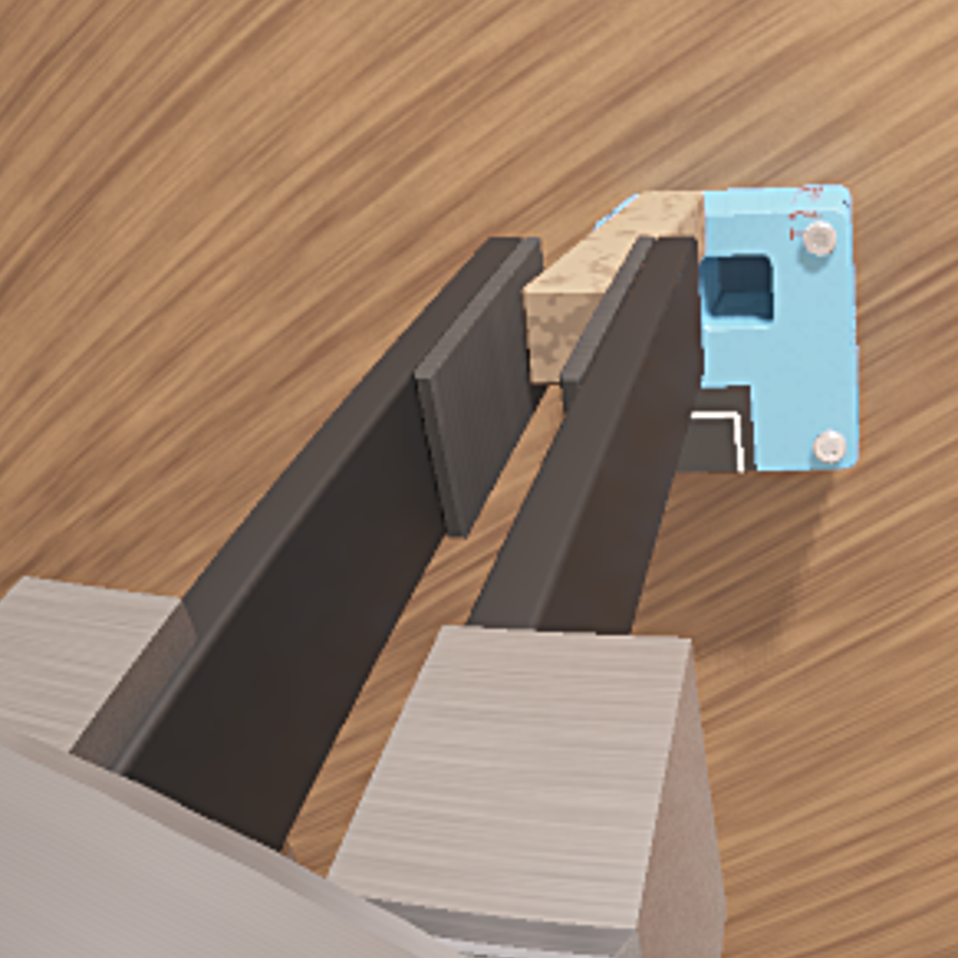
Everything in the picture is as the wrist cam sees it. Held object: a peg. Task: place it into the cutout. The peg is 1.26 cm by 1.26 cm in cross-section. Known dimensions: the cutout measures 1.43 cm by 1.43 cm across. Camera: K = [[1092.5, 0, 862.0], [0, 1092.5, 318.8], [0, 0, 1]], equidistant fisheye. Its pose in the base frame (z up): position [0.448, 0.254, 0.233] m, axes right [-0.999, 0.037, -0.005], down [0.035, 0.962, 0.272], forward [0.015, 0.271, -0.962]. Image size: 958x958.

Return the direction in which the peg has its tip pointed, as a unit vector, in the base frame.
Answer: [0.02, 0.01, -1.00]
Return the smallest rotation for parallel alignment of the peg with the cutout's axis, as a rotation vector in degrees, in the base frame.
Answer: [-1, 1, 0]
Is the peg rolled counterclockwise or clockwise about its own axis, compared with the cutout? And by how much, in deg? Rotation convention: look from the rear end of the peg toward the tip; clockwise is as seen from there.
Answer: clockwise, 2 degrees
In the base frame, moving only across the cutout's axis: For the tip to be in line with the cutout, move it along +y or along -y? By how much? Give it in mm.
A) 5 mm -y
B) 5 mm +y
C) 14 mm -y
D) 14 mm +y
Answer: D
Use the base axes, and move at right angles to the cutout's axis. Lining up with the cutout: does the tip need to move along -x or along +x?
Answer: -x
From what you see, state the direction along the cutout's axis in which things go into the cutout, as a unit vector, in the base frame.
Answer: [0.00, 0.00, -1.00]
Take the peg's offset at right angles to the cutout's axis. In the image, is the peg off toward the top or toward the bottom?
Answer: Top
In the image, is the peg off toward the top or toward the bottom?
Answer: Top
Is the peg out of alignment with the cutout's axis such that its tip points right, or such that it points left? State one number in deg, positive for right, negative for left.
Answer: -1
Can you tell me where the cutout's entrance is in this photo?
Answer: [735, 292]
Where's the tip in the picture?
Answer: [673, 223]
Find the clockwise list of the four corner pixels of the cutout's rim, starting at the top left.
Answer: [696, 257], [770, 254], [774, 326], [702, 329]
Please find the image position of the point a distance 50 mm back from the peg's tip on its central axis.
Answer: [620, 283]
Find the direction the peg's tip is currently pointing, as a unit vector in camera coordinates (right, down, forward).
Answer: [-0.01, -0.26, 0.97]
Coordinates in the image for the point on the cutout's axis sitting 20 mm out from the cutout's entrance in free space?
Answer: [722, 320]
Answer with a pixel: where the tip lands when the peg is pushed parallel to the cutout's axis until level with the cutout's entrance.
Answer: [675, 221]
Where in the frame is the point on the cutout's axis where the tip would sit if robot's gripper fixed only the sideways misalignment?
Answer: [734, 295]
